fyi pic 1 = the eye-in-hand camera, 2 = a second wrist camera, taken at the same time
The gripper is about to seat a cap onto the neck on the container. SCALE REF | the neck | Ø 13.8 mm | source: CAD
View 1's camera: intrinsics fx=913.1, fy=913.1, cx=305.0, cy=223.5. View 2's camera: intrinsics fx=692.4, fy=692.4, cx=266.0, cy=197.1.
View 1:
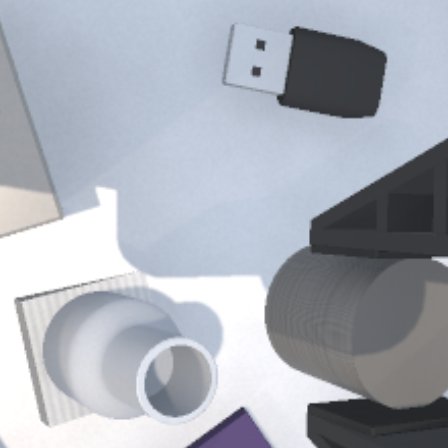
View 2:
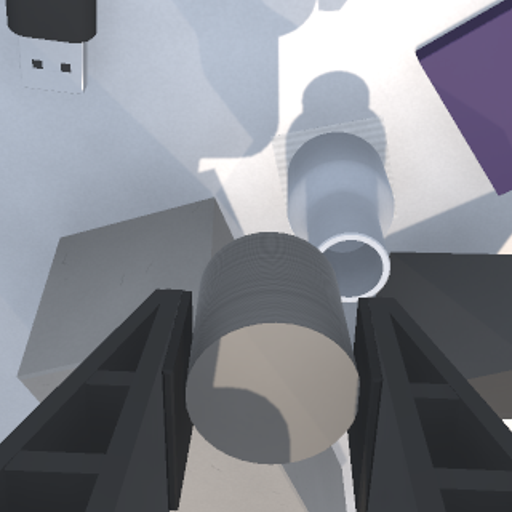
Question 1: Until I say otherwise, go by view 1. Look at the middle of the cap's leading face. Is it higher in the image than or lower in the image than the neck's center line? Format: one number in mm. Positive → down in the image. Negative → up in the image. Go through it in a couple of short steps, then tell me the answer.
Leading end at x=321, y=308, neck at x=178, y=381
Gap along the axis ≈ 25.3 mm
Pushed straight on, it lands at x=240, y=293
Its miss has a component of 101.8 px up in the image
Scale that way ≈ 6.31 px/mm
Offset = 101.8 / 6.31 = 16.1 mm
Answer: -16.1

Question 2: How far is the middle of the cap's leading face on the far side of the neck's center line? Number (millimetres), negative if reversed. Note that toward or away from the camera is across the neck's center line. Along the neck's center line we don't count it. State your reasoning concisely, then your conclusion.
View 1: leading end at x=321, y=308, neck at x=178, y=381
View 2: leading end at x=268, y=293, neck at x=349, y=269
Let g be the gap along the axis, d the offset away from view 1's camera, and s the offset downward in view 1
s ≈ -16.1 mm
In view 1 it looks 14.0 mm out along the axis: 0.42 g + 0.9 d + 0.12 s = 14.0
In view 2 it looks 1.6 mm out along the axis: 0.51 g - 0.75 d + 0.43 s = 1.6
Solving: g = 25.3 mm, d = 5.9 mm
Answer: 5.9

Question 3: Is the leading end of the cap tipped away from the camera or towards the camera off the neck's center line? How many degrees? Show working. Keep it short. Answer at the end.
Leading end at x=321, y=308
20 mm back along its center line: x=410, y=332
If it were straight, that would be at x=408, y=324
The difference has a component of 4.6 px away from the camera
At about 6.68 px/mm, that's 4.6 / 6.68 = 0.7 mm
Its tail end leans asin(0.7 / 20) = 2° that way, so its leading end points towards the camera
Answer: Towards, 2 deg

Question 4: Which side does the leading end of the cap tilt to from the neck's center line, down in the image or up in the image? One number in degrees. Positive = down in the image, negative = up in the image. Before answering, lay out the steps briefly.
Leading end at x=321, y=308
20 mm back along its center line: x=410, y=332
If it were straight, that would be at x=408, y=324
The difference has a component of 6.8 px down in the image
At about 8.32 px/mm, that's 6.8 / 8.32 = 0.8 mm
Its tail end leans asin(0.8 / 20) = 2° that way, so its leading end points up in the image
Answer: -2
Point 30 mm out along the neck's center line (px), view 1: x=268, y=419
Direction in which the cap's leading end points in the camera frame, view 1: [-0.52, -0.07, 0.85]
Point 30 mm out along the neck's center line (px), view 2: x=368, y=384
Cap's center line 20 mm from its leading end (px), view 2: x=273, y=391
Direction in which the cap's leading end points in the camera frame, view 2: [-0.02, -0.39, 0.92]
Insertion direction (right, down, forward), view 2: [0.03, -0.41, 0.91]
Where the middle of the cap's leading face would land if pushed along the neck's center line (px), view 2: x=272, y=210
